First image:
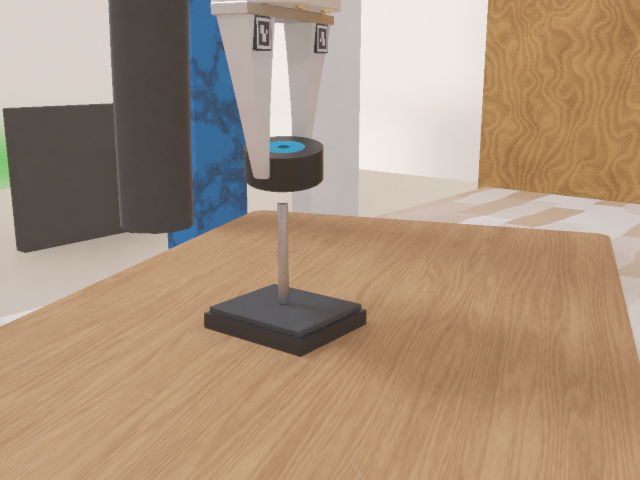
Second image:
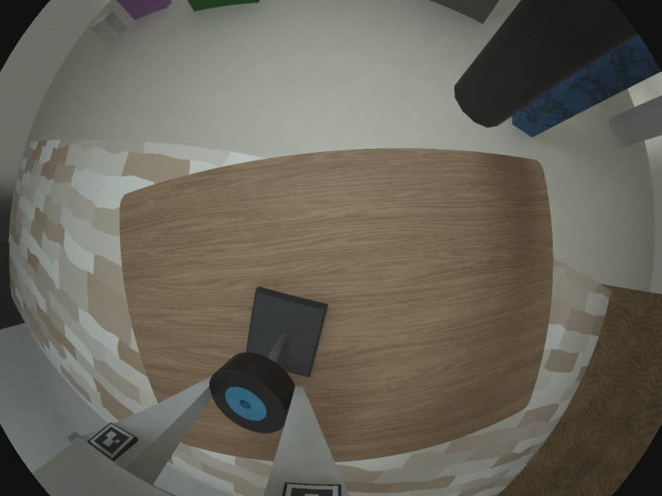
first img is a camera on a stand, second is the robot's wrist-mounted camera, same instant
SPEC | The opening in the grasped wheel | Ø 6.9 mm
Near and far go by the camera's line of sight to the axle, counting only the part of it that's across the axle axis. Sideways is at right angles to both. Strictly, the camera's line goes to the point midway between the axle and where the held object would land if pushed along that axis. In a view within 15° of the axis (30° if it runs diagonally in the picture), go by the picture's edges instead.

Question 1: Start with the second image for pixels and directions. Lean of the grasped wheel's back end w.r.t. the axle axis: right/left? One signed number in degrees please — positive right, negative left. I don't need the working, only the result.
-6.6
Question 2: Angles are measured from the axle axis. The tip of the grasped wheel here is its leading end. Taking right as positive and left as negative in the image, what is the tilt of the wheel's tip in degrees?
6.6°
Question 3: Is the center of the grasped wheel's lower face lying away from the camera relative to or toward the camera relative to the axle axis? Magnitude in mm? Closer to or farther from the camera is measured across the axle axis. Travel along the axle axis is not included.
1 mm away
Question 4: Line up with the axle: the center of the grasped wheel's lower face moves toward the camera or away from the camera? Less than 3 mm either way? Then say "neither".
neither
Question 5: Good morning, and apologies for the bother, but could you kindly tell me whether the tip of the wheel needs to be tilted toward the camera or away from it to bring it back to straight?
Away
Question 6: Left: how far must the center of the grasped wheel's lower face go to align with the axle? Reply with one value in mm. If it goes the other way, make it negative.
1
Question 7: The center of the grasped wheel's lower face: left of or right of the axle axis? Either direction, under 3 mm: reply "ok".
ok
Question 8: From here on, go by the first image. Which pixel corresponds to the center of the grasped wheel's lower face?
(284, 179)
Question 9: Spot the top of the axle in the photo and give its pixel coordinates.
(282, 202)
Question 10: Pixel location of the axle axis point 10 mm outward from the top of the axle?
(282, 185)
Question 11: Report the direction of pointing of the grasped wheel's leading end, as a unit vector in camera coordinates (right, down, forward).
[0.00, 0.91, 0.41]
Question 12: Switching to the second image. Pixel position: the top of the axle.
(265, 371)
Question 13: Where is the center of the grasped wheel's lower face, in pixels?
(260, 384)
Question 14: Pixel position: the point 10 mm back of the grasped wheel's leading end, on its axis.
(252, 394)
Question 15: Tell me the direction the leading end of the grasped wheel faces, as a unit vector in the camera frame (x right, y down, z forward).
[0.17, -0.09, 0.98]
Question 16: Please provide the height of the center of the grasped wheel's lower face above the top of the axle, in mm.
14
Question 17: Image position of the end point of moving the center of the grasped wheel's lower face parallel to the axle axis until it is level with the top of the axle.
(265, 373)
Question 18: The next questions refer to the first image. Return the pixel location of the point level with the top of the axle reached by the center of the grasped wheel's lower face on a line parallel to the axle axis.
(284, 202)
